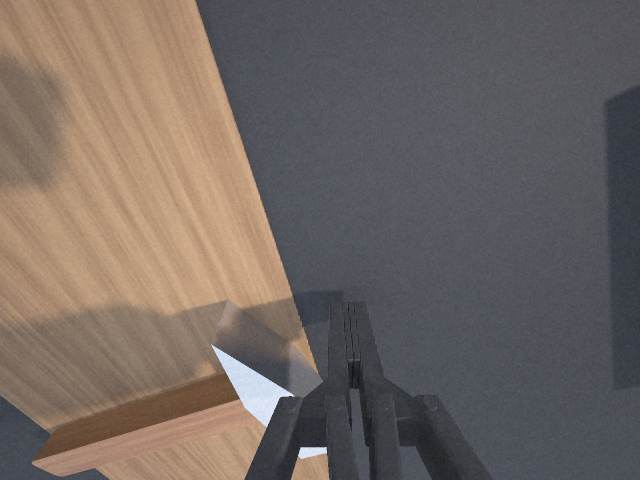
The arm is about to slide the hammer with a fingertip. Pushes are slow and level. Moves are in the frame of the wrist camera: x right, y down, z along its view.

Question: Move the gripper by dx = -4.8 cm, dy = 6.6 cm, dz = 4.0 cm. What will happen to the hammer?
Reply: It slides along with almost no turn.
